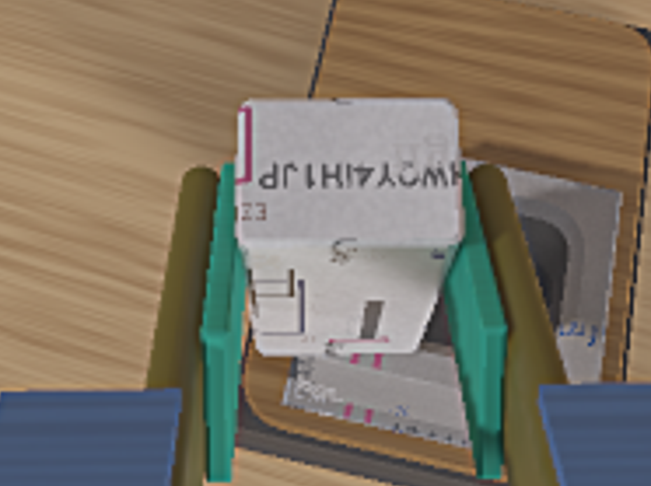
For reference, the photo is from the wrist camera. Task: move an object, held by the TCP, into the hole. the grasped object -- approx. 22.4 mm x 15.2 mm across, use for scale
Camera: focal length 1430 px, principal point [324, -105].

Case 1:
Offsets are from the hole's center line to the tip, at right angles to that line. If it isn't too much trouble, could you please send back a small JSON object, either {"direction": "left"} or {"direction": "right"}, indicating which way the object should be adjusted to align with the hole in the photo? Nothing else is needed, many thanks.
{"direction": "right"}
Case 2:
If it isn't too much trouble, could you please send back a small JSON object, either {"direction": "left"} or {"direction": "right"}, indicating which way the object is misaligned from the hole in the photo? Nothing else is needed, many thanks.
{"direction": "left"}
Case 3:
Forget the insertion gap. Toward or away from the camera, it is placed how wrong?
Too much toward the camera
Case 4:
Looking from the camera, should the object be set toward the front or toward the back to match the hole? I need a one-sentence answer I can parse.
It should be set toward the back.
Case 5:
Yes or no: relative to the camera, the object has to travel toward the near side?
No
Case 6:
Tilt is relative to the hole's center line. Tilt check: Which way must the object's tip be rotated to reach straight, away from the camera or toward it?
The tip must be rotated 6° toward the camera.
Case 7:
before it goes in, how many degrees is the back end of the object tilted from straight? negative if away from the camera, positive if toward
+6°
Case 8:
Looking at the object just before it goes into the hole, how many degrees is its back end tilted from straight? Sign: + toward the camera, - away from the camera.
+6°
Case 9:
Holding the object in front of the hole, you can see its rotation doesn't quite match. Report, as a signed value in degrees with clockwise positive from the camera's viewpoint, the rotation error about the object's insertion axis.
-14 degrees
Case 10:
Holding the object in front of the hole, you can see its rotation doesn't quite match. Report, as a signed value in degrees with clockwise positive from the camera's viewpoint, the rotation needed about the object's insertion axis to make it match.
+14 degrees
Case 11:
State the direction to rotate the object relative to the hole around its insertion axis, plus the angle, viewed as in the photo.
clockwise, 14°
